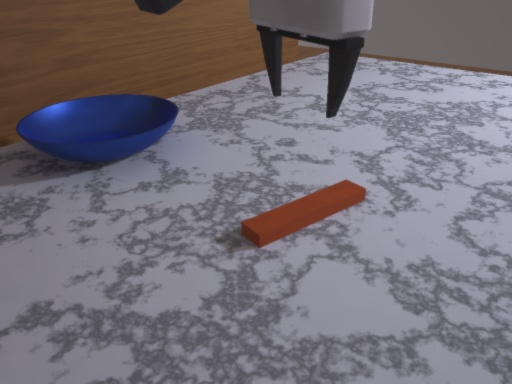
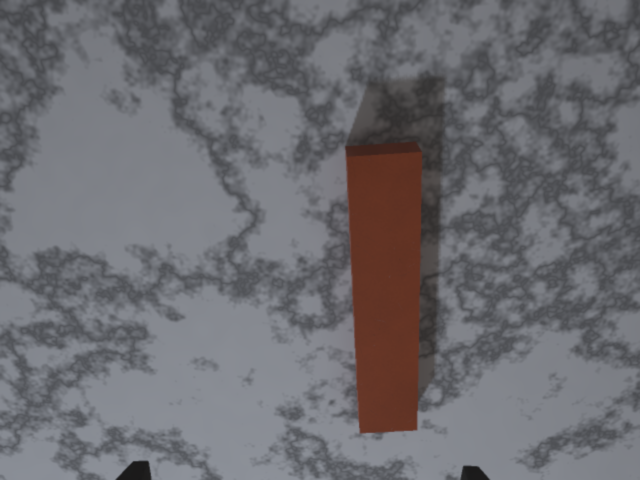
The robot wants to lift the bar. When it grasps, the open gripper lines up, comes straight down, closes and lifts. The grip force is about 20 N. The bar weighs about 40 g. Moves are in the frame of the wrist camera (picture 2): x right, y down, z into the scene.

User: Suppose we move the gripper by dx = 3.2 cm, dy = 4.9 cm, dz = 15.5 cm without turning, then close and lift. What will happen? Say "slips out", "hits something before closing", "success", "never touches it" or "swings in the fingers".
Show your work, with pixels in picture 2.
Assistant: Open fingertips: (316, 435) and (442, 437)
Their height above the table: 0.3 cm
Way in: clear.
Between the pads: nothing. They close 0.9 cm to the side of it.
Answer: never touches it

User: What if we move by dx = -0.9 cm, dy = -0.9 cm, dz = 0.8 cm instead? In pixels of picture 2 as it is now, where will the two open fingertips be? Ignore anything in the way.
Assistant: (118, 409) and (407, 414)
